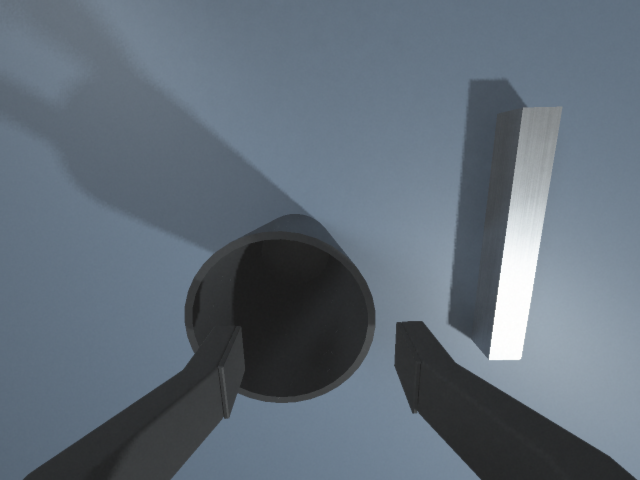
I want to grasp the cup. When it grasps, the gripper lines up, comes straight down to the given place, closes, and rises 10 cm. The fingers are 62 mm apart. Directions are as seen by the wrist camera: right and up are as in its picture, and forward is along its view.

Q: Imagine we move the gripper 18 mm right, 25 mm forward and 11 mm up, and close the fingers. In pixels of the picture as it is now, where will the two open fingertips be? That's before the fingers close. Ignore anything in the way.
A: (292, 308) and (419, 305)

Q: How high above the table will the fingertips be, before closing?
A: 101 mm

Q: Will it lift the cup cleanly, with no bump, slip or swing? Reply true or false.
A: true

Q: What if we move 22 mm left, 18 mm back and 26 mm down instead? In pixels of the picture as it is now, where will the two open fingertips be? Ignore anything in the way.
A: (169, 440) and (345, 435)

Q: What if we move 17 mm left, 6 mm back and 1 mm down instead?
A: (194, 357) and (354, 353)
